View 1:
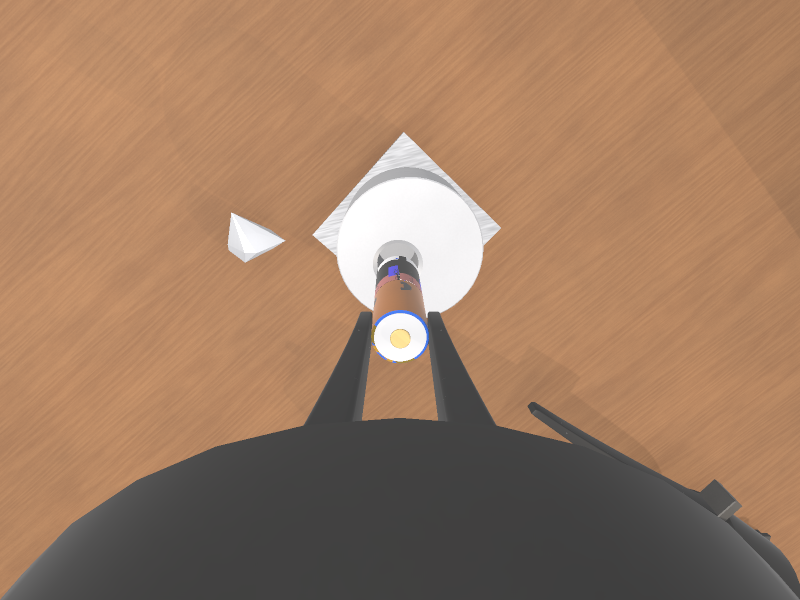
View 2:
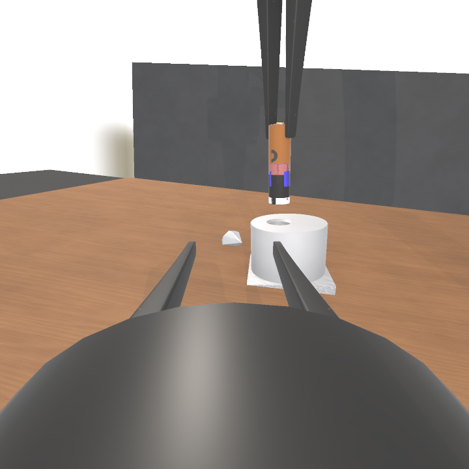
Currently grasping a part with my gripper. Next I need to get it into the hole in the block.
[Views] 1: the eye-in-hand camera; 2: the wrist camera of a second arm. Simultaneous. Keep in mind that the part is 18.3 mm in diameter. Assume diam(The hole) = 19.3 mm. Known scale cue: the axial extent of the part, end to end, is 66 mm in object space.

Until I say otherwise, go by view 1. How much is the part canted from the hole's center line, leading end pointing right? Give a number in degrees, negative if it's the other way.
0

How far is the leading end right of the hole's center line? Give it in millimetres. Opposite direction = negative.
-0.4
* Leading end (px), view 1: (397, 276)
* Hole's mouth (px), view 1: (397, 264)
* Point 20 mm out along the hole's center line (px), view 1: (398, 277)
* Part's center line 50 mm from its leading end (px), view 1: (399, 319)
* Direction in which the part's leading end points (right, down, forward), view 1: [-0.02, -0.34, 0.94]
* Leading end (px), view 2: (279, 203)
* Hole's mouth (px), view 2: (279, 221)
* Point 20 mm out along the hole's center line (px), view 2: (279, 199)
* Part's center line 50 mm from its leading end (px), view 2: (279, 143)
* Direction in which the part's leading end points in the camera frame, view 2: [0.03, 0.96, 0.29]
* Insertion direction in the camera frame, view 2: [0.03, 0.96, 0.29]
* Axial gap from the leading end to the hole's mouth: 17.1 mm
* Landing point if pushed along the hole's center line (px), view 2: (278, 221)
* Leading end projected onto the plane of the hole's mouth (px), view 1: (397, 265)

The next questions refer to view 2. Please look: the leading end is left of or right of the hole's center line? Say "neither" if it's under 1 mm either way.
neither
